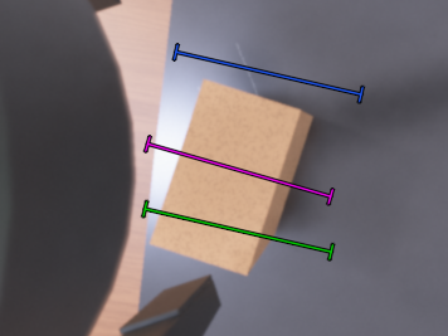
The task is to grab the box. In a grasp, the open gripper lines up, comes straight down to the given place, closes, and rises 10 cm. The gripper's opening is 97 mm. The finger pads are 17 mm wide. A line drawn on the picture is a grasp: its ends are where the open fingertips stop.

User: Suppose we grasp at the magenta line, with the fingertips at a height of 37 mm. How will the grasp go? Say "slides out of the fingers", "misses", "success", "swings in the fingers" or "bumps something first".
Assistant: success
